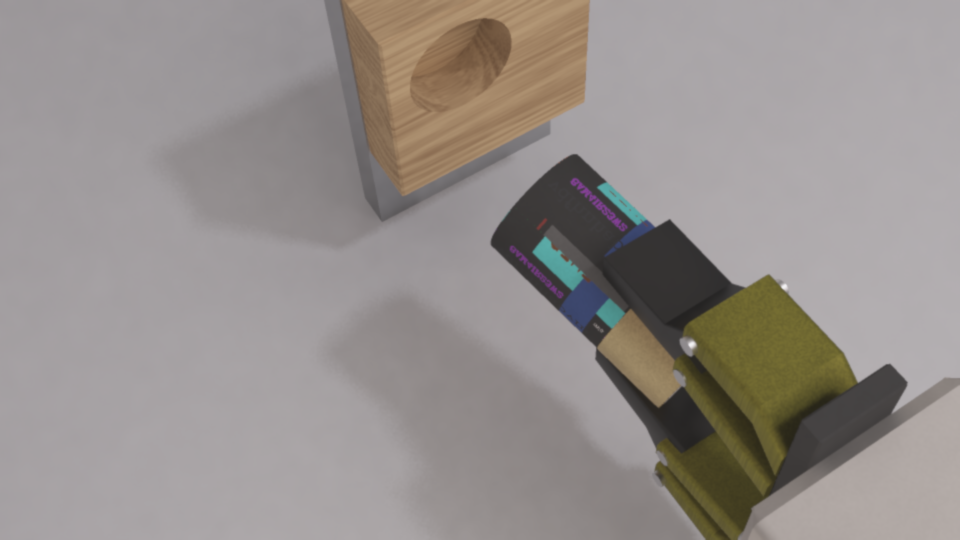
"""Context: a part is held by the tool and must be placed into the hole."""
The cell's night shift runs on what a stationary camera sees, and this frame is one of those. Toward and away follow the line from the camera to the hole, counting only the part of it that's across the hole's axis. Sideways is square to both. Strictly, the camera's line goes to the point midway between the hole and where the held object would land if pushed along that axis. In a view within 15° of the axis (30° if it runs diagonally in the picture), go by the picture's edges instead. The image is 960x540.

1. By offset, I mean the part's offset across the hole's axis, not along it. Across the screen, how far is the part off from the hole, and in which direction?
7.4 mm to the left
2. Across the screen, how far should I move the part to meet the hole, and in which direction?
7.4 mm to the right
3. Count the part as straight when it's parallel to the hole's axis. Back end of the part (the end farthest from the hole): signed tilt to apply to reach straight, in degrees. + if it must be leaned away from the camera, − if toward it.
-18°
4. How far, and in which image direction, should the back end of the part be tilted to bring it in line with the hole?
8° to the left
